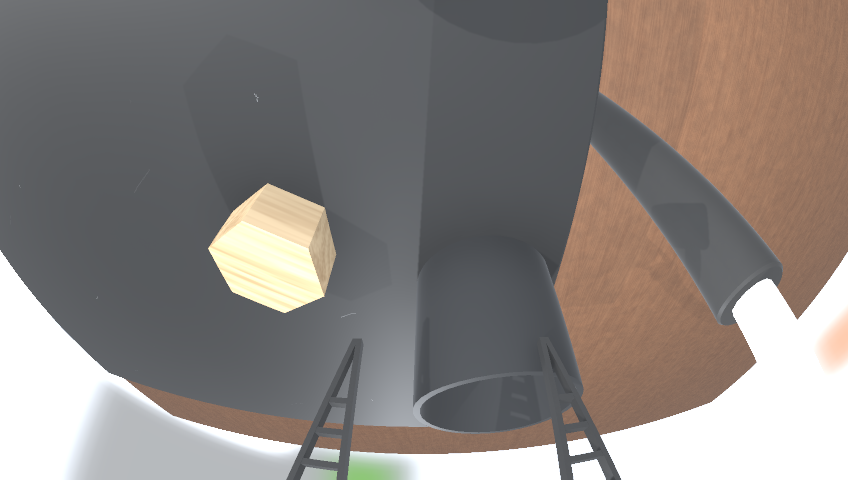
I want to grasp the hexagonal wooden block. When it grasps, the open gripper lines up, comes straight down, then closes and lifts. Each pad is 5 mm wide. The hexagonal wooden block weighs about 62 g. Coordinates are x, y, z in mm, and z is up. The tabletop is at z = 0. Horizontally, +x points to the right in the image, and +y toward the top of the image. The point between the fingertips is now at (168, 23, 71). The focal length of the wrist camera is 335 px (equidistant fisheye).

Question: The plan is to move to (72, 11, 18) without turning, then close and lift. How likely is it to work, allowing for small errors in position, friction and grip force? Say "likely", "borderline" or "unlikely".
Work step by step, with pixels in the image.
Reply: Open fingertips: (227, 266) and (339, 269)
Their height above the table: 18 mm
Way in: clear.
The fingers overlap it by 15 mm from their tips.
Width at the pads: 59 mm
Once gripped, the pads press on it head-on.
Weight: about 62 g
Center of mass: (274, 251), 11 mm horizontally from the middle of where it's gripped
The pads can hold that.
Answer: likely

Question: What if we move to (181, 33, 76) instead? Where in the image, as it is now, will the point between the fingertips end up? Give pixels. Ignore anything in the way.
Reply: (486, 341)

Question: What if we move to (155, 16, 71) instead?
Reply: (420, 351)

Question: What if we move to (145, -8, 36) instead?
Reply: (403, 318)

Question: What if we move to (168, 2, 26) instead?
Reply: (446, 292)

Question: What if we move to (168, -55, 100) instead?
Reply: (443, 454)

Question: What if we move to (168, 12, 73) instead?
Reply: (450, 358)

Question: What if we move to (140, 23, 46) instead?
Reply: (387, 296)
